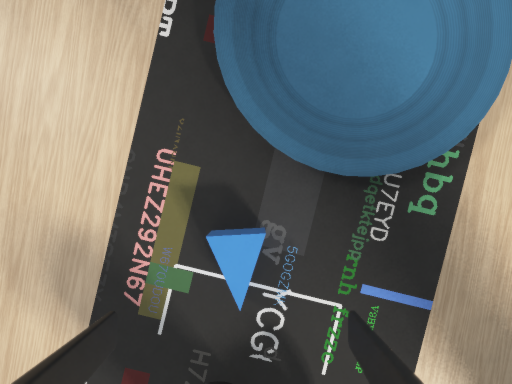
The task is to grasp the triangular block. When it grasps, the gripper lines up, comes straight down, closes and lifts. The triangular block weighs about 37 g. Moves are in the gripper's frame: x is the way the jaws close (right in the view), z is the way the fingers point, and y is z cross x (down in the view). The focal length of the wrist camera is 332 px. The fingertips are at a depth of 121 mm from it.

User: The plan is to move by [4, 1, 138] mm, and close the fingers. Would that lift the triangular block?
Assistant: Yes

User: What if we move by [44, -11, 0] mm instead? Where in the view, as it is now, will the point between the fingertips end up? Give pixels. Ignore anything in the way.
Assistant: [354, 298]
